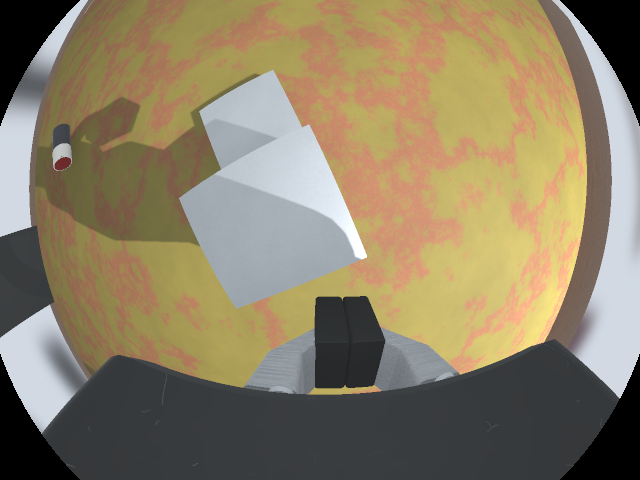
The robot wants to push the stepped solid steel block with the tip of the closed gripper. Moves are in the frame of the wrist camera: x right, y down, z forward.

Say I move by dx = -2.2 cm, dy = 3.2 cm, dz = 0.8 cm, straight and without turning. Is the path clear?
Yes.
